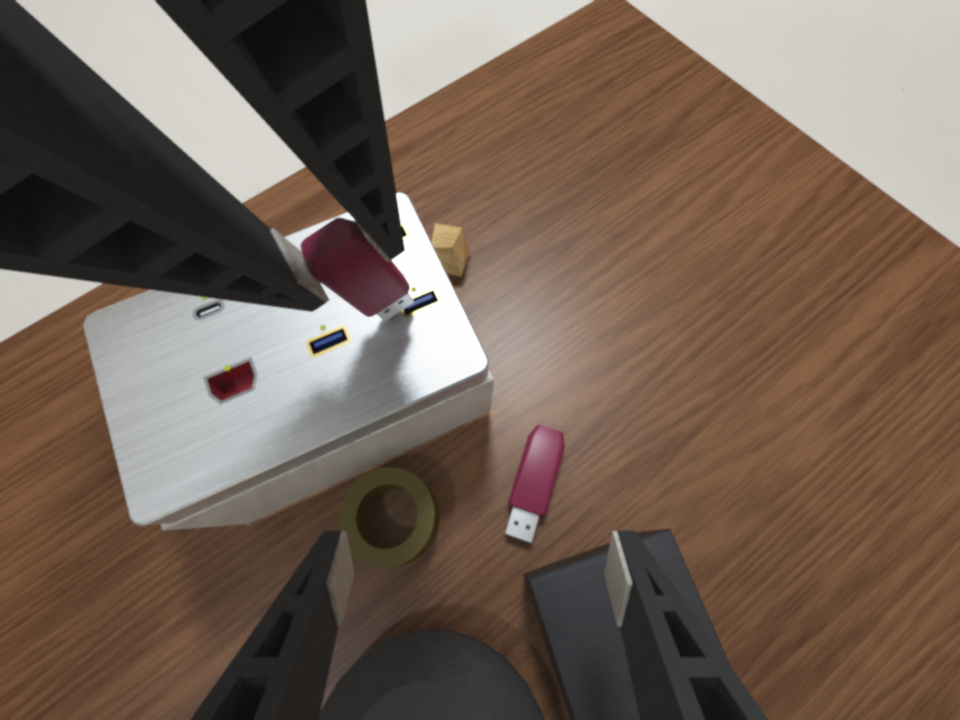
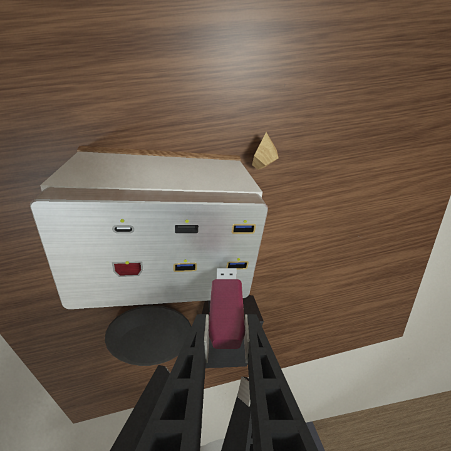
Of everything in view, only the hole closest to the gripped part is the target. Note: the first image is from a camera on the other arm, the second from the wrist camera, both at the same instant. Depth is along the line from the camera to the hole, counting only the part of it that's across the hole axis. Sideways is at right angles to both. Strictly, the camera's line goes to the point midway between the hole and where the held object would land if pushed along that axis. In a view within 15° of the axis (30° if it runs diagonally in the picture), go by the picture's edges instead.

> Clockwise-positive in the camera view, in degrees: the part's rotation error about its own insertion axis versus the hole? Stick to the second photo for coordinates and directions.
-6°
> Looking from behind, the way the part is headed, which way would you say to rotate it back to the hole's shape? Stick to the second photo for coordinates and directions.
Clockwise.
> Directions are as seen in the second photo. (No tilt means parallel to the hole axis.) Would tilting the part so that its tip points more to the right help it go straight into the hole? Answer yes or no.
no
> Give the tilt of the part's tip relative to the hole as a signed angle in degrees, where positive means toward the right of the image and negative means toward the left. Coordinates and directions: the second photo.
+10°
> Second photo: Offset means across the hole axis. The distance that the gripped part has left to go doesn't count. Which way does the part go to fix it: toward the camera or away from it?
Away from the camera, 3 mm.
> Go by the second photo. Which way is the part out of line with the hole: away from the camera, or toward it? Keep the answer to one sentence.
It is out of line toward the camera.
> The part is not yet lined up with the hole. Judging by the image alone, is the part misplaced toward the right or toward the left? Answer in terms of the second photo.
Toward the left
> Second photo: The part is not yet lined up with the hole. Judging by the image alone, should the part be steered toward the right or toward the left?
Toward the right
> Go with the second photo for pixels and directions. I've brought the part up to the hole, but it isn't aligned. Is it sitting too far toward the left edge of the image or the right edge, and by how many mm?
The left edge, 7 mm
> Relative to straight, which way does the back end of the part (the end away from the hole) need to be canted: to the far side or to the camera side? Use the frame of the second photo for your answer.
Far side
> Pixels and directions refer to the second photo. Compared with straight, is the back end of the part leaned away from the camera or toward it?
Toward the camera
